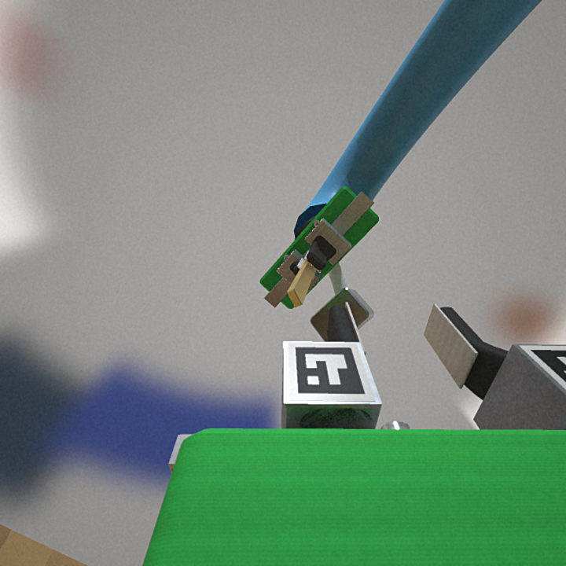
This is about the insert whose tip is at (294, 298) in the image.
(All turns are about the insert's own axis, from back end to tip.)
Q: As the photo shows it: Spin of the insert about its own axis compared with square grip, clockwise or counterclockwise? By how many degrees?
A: Clockwise, 21°
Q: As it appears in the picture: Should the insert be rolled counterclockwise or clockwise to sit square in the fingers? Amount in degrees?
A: Counterclockwise, 21°
